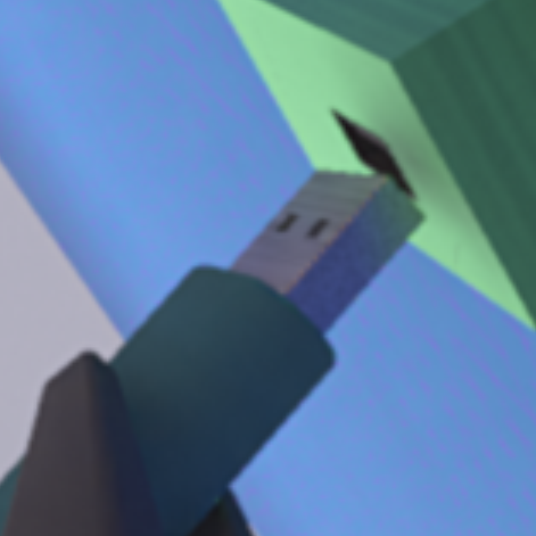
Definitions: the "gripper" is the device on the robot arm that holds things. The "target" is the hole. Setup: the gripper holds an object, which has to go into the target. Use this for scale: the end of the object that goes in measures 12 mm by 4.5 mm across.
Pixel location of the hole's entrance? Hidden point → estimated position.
[372, 152]

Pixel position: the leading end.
[371, 191]

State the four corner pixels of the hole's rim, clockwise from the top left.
[330, 109], [385, 142], [416, 198], [359, 161]

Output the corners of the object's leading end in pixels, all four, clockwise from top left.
[317, 166], [389, 174], [430, 217], [355, 206]

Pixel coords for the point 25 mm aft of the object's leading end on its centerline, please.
[148, 441]

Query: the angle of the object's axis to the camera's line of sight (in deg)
74°

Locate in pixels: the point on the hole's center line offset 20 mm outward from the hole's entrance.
[155, 289]

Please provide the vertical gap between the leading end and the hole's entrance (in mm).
3 mm

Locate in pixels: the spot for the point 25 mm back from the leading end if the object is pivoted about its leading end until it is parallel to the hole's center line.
[87, 371]

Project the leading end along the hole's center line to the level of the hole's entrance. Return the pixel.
[403, 170]

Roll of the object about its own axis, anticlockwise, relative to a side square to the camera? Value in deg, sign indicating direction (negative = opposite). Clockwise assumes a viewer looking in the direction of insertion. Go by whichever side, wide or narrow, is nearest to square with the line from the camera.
-22

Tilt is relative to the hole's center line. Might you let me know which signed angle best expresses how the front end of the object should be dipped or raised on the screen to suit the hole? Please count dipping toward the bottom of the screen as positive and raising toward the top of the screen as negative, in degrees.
+15°

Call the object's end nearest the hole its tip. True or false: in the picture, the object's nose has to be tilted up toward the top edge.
False

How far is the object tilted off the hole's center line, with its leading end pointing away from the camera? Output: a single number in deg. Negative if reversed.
7

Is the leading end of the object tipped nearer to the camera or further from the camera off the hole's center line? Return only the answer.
further

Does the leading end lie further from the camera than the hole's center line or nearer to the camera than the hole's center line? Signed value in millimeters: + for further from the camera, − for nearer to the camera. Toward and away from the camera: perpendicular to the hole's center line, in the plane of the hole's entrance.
-7
